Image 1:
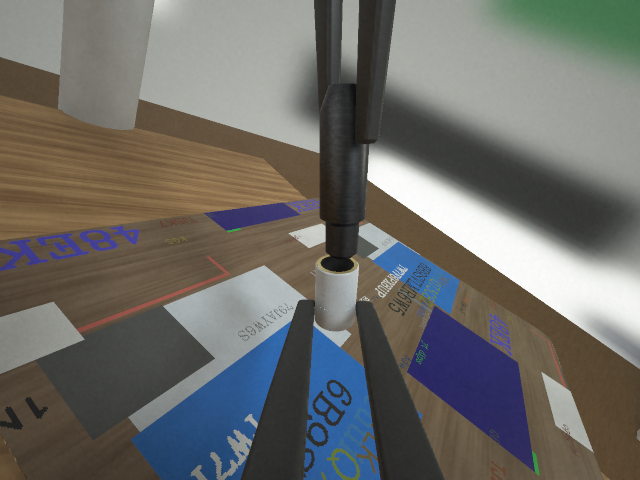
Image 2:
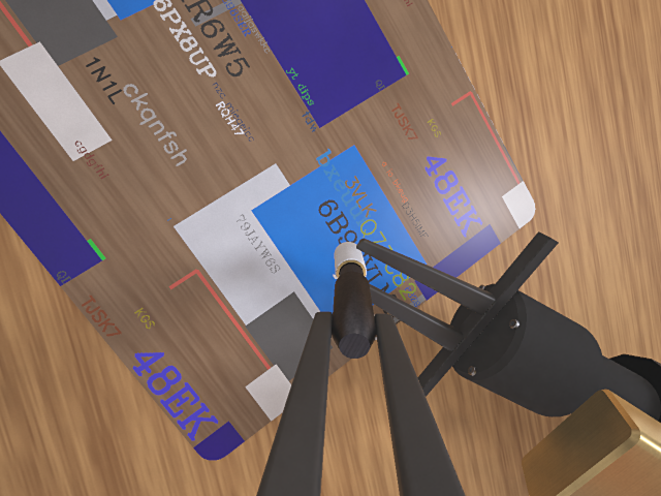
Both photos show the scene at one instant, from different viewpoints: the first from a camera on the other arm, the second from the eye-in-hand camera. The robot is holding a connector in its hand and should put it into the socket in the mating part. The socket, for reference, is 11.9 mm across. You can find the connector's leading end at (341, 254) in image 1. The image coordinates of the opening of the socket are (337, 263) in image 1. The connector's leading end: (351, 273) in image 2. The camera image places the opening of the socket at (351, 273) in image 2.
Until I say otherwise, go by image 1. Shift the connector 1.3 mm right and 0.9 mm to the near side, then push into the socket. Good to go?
Not yet. That move goes the wrong way. Swing the connector's back end 3 deg to the near side, pivoting on its leading end. Shift the connector 1.3 mm left and 0.9 mm to the near side. Then push it straight in.
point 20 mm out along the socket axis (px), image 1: (340, 209)
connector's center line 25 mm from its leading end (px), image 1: (343, 184)
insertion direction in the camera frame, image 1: [-0.02, 0.91, 0.41]
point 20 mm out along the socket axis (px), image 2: (354, 293)
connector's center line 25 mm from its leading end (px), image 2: (352, 300)
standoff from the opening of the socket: 3.1 mm
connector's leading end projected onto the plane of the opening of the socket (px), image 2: (350, 270)
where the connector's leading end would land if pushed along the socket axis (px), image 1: (340, 262)
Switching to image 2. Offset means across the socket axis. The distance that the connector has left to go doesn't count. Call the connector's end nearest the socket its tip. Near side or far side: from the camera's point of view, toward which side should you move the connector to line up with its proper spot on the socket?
Far side
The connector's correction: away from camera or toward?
Away from the camera.
